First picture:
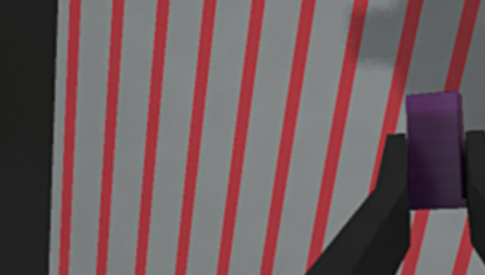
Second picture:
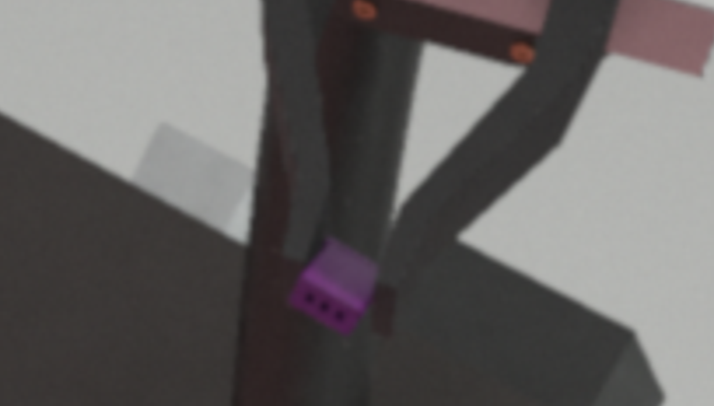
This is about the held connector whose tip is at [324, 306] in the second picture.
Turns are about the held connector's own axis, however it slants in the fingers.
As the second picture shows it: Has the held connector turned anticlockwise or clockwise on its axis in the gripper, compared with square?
clockwise

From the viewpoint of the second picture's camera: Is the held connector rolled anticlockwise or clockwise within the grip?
clockwise

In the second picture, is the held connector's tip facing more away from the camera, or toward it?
toward

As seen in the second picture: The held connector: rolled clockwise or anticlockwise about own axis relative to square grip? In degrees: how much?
clockwise, 15°
